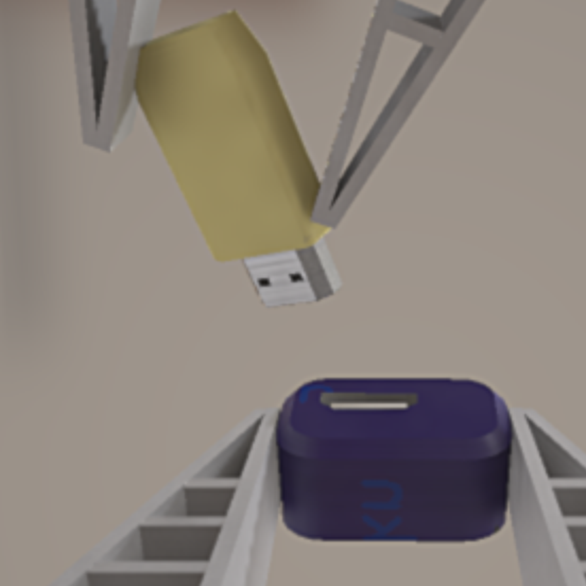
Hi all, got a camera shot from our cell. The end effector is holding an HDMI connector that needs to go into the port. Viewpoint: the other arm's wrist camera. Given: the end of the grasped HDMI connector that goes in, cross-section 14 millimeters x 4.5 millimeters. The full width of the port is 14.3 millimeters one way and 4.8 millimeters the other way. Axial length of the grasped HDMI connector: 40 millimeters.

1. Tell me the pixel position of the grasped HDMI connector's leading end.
(298,297)

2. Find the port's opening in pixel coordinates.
(369,400)

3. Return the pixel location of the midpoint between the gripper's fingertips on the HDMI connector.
(219,175)

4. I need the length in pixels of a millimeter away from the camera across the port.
3.2

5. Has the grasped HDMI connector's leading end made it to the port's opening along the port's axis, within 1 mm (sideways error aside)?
no

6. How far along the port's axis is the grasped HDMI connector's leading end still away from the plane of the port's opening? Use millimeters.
11.3 mm

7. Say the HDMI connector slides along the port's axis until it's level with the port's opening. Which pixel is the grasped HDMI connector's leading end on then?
(302,365)

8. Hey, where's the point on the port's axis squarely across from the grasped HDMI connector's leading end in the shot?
(367,330)

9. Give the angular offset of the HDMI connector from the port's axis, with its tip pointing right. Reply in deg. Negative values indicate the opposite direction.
+20

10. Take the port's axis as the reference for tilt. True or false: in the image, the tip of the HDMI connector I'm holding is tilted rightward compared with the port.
True

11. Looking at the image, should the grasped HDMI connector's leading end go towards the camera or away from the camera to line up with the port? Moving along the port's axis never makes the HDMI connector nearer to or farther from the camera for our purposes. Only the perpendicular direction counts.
towards

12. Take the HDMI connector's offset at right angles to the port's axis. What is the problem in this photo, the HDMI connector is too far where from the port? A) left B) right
A

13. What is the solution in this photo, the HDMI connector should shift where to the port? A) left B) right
B

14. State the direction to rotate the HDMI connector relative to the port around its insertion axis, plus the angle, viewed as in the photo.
counterclockwise, 27°
